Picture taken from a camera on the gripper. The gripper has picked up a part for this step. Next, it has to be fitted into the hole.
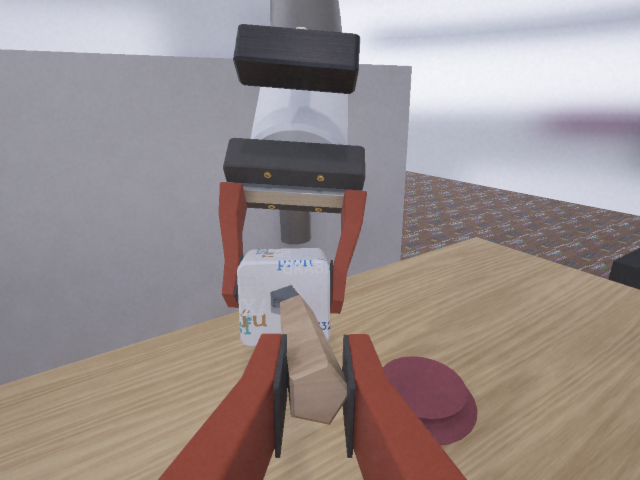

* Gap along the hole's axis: 9 mm
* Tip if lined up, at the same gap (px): (285, 308)
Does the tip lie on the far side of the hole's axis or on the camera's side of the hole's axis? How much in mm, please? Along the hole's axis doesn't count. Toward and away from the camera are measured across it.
1 mm to the far side
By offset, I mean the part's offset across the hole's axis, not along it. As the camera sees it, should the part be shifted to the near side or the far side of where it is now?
the near side
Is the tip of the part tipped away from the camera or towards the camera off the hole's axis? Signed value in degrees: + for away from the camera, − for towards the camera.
+7
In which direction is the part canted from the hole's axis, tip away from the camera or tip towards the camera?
Away
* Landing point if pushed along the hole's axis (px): (294, 305)
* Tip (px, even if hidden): (294, 311)
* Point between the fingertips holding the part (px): (314, 364)
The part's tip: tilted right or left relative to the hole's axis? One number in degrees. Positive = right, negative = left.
-4
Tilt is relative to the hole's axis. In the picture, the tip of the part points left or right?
left
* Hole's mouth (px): (286, 302)
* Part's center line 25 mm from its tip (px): (298, 324)
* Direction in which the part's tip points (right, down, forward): [-0.14, -0.05, 0.99]
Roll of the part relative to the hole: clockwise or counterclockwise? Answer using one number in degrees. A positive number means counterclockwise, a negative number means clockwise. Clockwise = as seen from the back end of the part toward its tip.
0
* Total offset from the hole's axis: 5 mm
